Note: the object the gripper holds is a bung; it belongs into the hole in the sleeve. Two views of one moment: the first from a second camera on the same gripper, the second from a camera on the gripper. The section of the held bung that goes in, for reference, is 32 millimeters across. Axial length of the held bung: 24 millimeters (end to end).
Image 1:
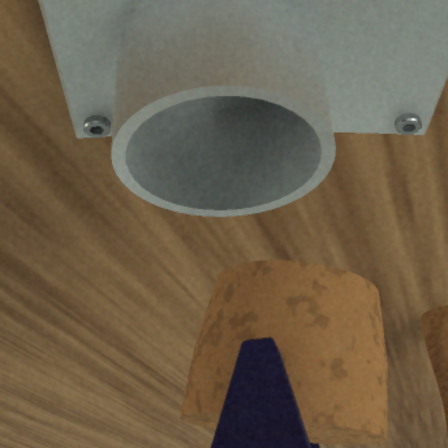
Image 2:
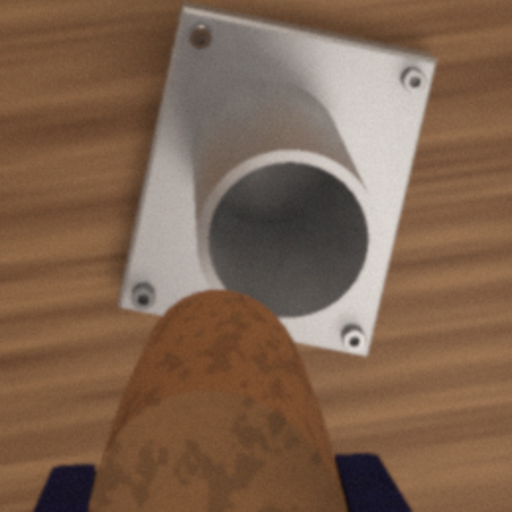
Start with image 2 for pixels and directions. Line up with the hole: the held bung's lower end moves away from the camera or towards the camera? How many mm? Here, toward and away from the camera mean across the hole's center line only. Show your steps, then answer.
Image 2: leading end at (222, 379), hole at (288, 240)
Image 1: leading end at (297, 288), hole at (223, 159)
Let g be the gap along the axis, d the offset away from image 2's camera, and s the offset to the right in image 2
s ≈ -16.0 mm
In image 2 it looks 15.8 mm out along the axis: 0.65 g + 0.76 d + 0.06 s = 15.8
In image 1 it looks 22.2 mm out along the axis: 0.81 g - 0.2 d - 0.55 s = 22.2
Solving: g = 18.2 mm, d = 6.5 mm
Answer: towards, 6.5 mm

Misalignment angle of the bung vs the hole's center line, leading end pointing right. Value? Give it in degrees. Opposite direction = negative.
5

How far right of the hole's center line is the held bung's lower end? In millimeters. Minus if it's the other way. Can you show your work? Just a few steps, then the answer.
Leading end at (222, 379), hole at (288, 240)
Gap along the axis ≈ 18.1 mm
Pushed straight in, it lands at (215, 285)
Its miss has a component of 80.1 px left
Scale that way ≈ 5.01 px/mm
Offset = 80.1 / 5.01 = 16.0 mm
Answer: -16.0

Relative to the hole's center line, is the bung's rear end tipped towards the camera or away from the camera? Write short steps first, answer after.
If it were straight, the bung would be seen about 47° from end-on
It's seen about 37° from end-on
Its rear end leans 47 - 37 = 10° towards the camera, so its leading end points away from the camera
Answer: towards
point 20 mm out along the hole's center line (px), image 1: (227, 266)
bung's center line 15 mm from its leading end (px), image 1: (289, 375)
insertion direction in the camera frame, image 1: [-0.01, -0.95, 0.32]
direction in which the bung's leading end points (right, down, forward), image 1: [0.13, -0.98, 0.17]
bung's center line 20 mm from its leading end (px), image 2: (219, 505)
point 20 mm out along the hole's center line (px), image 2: (313, 336)
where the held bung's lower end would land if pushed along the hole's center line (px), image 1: (290, 198)
